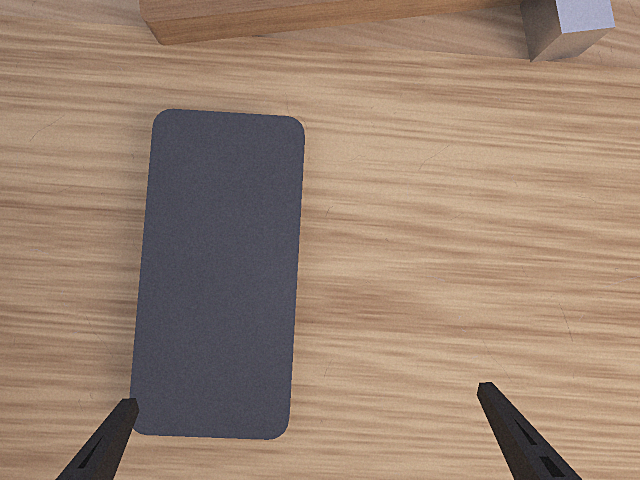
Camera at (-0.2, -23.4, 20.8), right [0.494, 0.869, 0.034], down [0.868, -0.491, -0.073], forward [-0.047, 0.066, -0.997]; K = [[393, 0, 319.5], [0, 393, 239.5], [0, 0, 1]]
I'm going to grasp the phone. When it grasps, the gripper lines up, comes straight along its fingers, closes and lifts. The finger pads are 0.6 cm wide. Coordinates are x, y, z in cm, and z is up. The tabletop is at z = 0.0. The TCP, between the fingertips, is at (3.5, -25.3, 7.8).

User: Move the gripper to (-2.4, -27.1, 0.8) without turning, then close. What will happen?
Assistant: It's held firmly, and lifts cleanly.

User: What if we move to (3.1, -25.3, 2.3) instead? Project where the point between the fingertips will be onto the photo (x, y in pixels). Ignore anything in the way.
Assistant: (305, 350)

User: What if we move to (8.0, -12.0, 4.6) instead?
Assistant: (639, 303)

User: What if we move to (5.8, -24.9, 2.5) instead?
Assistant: (342, 399)

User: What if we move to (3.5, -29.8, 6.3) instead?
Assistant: (198, 448)

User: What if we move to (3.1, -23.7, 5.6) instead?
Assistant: (342, 348)

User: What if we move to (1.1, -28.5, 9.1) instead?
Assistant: (170, 395)
